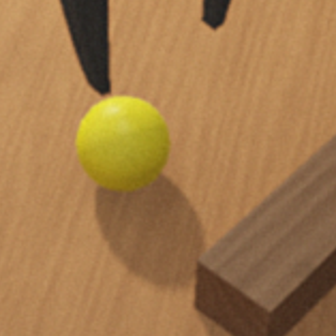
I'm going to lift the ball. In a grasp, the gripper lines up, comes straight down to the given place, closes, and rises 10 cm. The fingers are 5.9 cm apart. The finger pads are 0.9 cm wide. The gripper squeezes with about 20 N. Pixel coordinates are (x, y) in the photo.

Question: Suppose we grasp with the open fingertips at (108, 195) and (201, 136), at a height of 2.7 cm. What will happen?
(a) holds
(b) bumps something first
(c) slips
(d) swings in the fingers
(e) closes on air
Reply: c
